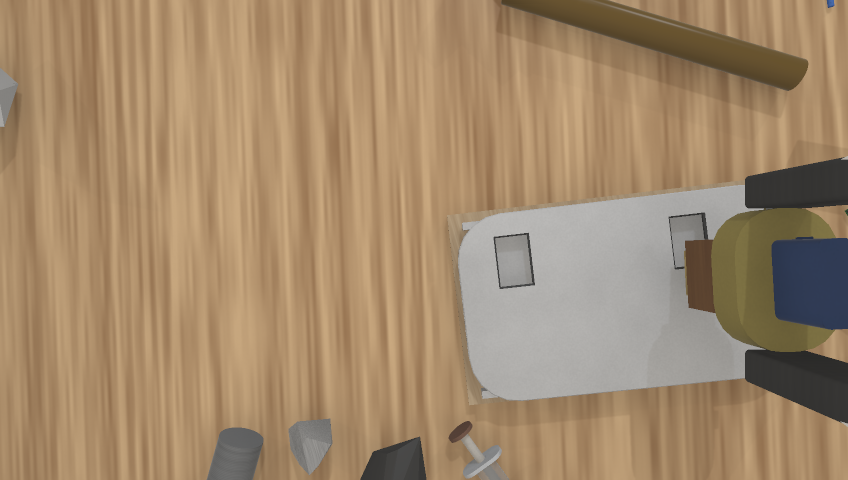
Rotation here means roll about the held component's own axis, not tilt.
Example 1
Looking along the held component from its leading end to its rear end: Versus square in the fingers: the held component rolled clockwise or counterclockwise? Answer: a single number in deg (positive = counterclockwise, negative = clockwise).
-2.6
